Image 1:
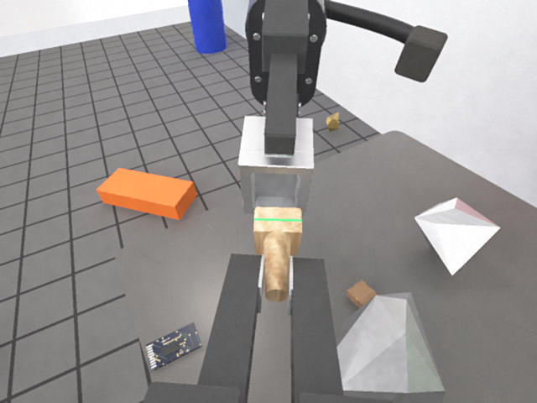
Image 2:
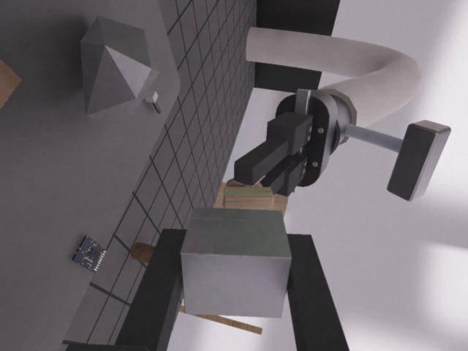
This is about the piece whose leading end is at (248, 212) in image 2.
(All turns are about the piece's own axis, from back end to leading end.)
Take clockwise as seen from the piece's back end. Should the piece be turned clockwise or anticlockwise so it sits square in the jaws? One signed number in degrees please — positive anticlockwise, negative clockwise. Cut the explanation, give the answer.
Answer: 0
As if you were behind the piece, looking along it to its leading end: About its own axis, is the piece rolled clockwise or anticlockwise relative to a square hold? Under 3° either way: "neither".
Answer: neither
